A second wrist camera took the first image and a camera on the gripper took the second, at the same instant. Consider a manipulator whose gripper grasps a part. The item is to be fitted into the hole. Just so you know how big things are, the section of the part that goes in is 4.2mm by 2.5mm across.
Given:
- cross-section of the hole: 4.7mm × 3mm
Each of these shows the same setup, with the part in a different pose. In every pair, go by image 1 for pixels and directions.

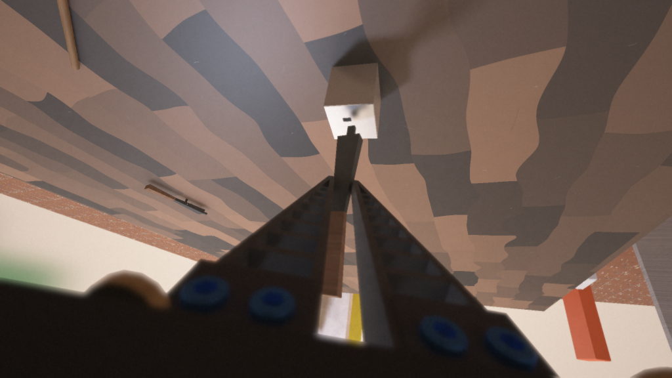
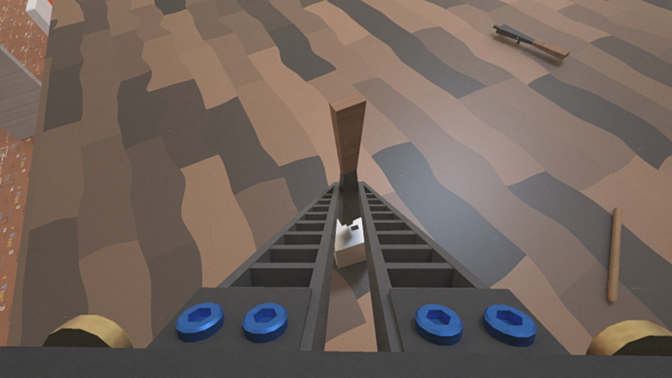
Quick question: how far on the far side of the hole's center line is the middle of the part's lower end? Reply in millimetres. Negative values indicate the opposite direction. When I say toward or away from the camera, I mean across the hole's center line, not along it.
0.9
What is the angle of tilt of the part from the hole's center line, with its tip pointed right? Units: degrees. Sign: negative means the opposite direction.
0.6
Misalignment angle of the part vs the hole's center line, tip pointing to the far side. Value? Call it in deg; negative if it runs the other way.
-1.4
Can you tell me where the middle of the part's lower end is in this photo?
(351, 127)

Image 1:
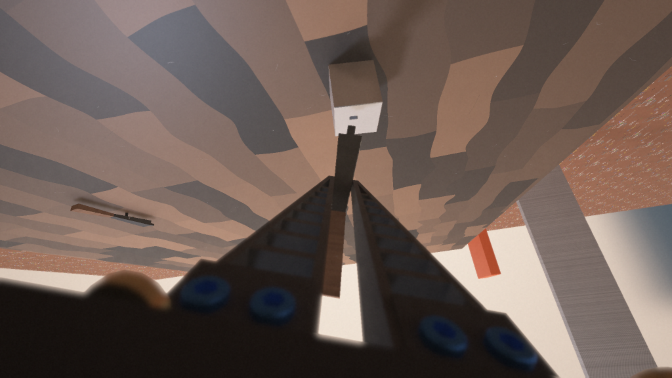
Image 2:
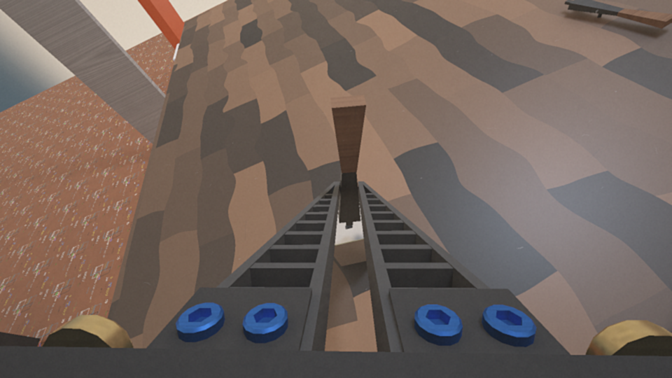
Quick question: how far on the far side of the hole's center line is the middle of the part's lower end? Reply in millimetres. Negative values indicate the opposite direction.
-3.7
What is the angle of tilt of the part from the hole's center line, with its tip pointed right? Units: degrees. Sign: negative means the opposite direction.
14.1
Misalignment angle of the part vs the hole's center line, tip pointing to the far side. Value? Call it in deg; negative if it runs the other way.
5.8
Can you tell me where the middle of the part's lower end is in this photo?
(351, 126)

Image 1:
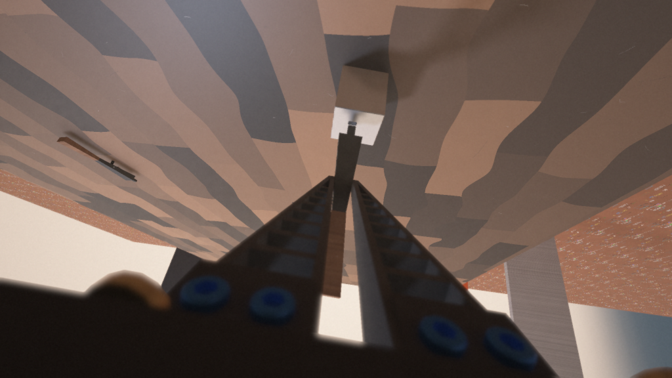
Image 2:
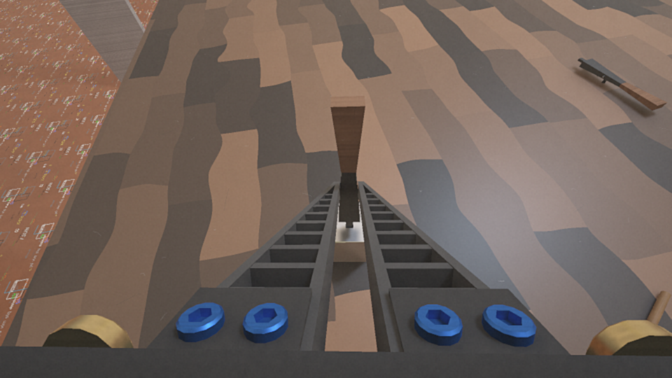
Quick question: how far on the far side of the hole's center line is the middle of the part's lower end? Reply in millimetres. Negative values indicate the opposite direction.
0.0
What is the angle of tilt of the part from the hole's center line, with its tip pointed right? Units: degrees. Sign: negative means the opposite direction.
0.0
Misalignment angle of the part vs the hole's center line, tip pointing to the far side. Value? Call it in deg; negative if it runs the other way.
0.0
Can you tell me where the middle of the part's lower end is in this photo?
(351, 127)

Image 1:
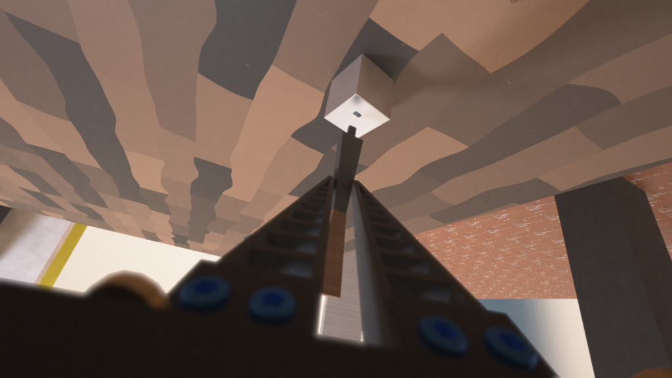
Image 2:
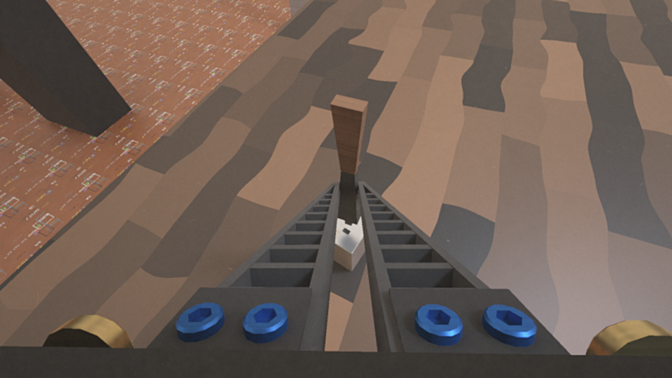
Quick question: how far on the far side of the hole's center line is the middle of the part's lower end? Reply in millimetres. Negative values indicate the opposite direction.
0.5
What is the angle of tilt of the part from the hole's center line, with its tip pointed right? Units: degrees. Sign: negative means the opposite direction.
0.5
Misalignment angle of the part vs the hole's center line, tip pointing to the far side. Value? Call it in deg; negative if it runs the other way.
0.9
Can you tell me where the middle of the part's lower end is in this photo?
(352, 127)

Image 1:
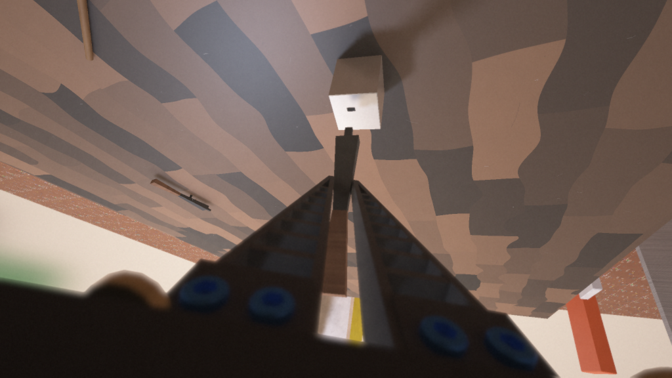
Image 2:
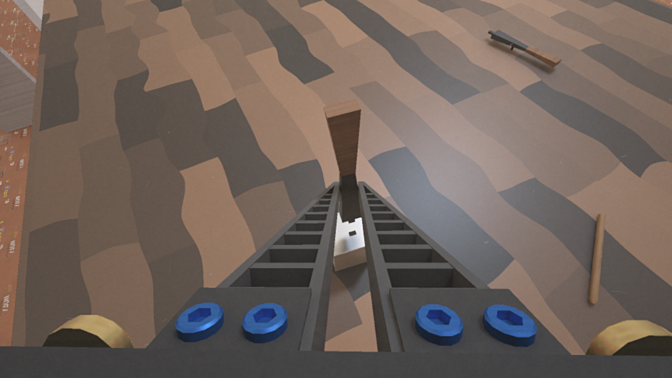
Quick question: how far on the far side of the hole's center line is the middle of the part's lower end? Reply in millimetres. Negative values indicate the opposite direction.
2.6
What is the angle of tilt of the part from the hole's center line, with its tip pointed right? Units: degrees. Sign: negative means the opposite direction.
-3.0
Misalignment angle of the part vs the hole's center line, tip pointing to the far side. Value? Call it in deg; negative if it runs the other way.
0.7
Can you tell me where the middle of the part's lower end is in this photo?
(349, 128)
